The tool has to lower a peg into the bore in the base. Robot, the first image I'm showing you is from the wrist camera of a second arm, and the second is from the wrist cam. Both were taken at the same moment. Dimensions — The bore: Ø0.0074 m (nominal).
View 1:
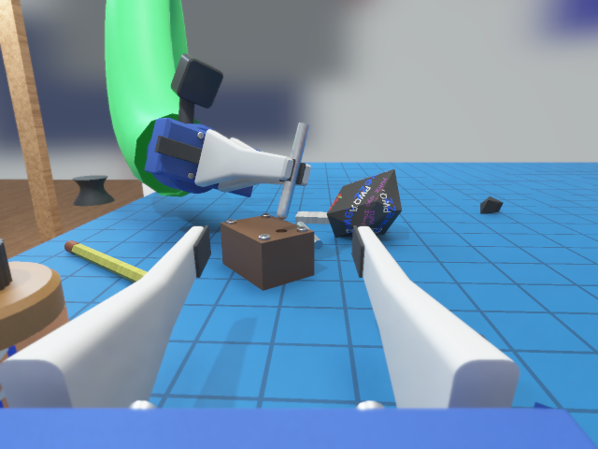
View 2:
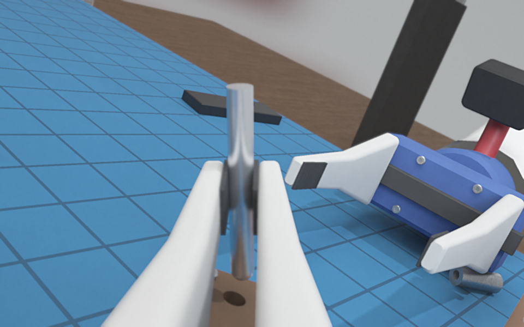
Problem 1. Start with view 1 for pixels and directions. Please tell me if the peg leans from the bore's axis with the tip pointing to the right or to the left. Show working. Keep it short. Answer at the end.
Tip at [281, 219]
50 mm back along its center line: [300, 138]
If it were straight, that would be at [279, 134]
The difference has a component of 21.8 px to the right
At about 1.71 px/mm, that's 21.8 / 1.71 = 12.7 mm
Its rear end leans asin(12.7 / 50) = 15° that way, so its tip points to the left
So: Left

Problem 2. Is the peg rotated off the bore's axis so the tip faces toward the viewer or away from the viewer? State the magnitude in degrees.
Toward, 13°
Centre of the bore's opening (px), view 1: [281, 230]
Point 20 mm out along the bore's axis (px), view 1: [280, 198]
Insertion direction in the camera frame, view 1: [0.01, 0.96, 0.28]
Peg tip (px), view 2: [242, 278]
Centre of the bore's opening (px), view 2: [234, 298]
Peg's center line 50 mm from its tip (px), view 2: [240, 117]
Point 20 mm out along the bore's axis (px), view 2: [256, 242]
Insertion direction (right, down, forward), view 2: [-0.34, 0.89, 0.32]
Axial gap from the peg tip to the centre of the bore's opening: 7.3 mm
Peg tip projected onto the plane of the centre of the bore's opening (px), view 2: [234, 298]
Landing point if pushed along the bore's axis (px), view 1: [281, 230]

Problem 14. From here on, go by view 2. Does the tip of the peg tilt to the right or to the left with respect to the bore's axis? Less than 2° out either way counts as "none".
Right

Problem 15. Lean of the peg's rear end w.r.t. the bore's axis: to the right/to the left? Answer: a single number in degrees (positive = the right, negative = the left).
-19
